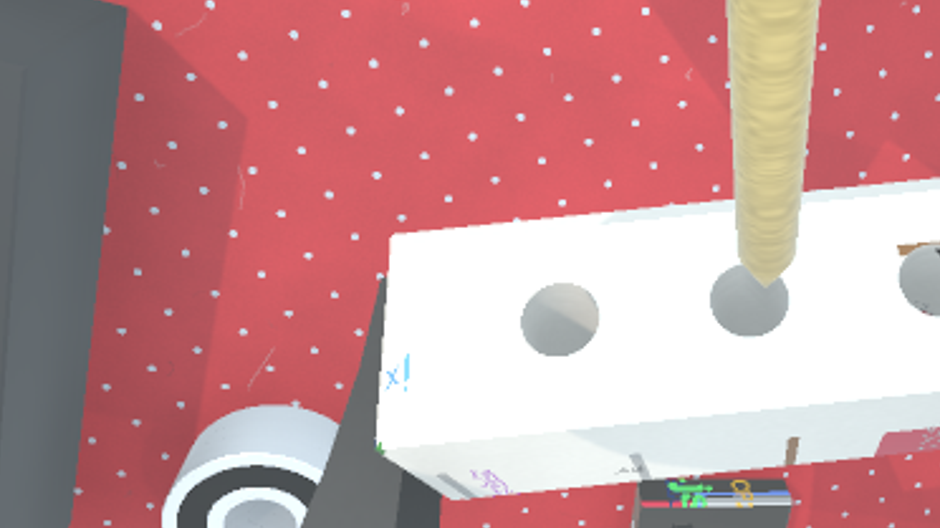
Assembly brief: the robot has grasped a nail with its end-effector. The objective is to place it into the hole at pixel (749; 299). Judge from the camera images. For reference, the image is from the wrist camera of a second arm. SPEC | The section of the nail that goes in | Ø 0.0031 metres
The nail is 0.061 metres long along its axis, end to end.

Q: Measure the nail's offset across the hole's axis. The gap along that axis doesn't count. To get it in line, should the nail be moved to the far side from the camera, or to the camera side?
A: To the far side from the camera, 5 mm.

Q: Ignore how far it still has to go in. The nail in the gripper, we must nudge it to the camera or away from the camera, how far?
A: Away from the camera, 5 mm.

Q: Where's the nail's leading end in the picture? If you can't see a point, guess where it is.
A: (765, 283)

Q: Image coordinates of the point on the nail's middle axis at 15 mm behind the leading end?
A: (769, 145)

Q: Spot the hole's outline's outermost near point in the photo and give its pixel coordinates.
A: (749, 337)

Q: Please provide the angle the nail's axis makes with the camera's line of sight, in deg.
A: 23

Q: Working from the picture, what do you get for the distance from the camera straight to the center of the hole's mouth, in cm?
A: 7.0 cm

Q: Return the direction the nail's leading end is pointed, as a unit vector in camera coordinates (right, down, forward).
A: [0.05, 0.47, 0.88]

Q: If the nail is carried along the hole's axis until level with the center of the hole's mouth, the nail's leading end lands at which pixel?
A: (763, 369)

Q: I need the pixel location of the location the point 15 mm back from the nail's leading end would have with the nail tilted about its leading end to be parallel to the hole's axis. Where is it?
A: (769, 145)
